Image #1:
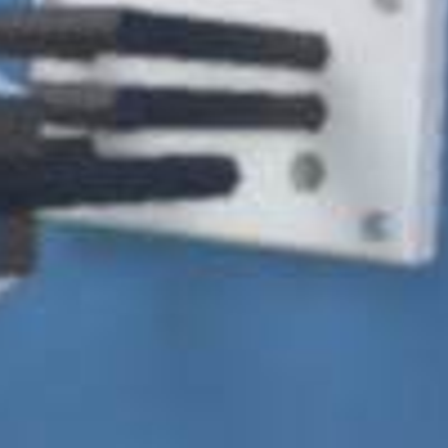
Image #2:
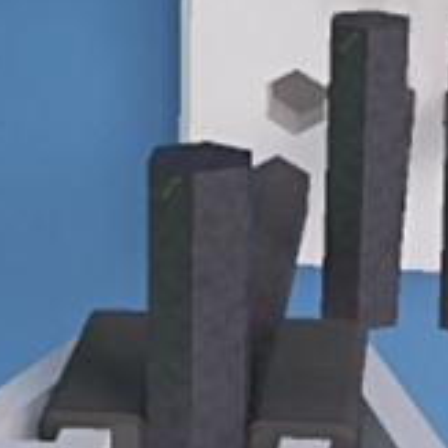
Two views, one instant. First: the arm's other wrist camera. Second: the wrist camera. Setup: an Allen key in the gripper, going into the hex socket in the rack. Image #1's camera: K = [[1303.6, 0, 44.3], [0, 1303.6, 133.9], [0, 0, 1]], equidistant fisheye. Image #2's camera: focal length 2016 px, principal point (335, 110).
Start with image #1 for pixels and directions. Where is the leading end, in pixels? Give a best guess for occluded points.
(223, 175)

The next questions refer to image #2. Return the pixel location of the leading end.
(277, 189)

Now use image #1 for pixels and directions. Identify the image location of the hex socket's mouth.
(306, 172)

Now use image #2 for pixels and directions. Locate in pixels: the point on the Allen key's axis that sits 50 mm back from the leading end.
(217, 400)

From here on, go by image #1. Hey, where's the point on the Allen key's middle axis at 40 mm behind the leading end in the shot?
(38, 182)

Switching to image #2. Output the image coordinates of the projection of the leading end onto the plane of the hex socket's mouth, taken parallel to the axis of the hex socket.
(298, 115)

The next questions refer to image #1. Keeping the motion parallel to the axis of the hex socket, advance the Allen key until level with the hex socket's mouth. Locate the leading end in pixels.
(314, 171)

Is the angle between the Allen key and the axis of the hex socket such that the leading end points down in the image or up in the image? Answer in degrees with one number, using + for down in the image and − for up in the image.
0

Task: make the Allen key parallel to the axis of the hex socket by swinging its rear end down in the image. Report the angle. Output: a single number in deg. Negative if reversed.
0

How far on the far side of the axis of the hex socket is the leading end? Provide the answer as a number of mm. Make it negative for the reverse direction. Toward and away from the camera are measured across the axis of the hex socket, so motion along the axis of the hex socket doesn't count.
-1.5

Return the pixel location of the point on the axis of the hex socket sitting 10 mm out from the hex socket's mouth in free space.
(274, 174)

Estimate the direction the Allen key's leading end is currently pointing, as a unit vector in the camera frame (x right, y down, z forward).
[0.65, 0.00, 0.76]

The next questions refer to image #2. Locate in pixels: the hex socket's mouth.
(295, 102)

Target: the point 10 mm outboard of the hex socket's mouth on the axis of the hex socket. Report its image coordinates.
(287, 127)
